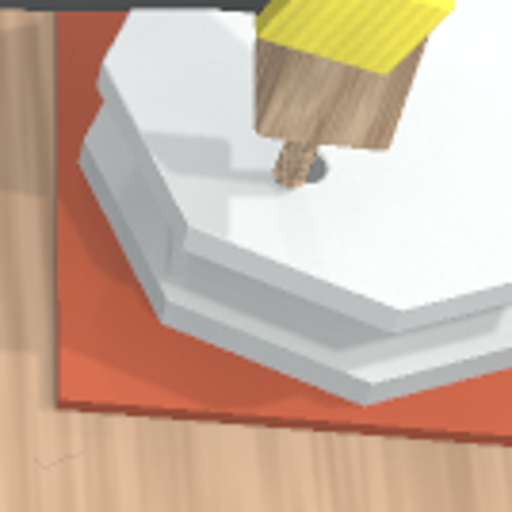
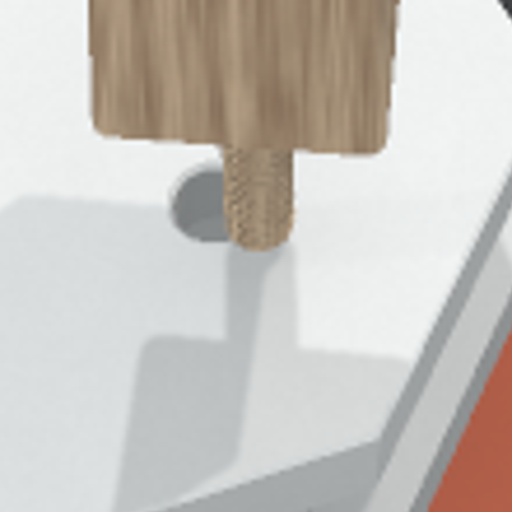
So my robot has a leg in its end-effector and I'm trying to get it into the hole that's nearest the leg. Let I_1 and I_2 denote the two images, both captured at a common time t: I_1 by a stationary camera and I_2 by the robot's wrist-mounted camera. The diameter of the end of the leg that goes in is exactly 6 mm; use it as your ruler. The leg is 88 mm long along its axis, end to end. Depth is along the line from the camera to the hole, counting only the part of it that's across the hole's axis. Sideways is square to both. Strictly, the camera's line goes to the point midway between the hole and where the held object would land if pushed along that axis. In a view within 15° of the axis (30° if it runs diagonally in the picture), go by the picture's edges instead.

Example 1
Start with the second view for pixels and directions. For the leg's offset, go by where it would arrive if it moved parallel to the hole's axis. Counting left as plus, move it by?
3.7 mm
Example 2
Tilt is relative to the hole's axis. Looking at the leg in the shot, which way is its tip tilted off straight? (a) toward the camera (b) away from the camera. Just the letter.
a
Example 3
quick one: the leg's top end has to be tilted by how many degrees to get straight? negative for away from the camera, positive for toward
+2°
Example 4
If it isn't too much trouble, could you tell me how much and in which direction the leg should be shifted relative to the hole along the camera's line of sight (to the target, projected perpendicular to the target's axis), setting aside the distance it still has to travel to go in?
3.7 mm away from the camera
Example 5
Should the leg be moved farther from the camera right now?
Yes
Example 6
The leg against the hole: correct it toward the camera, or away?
away
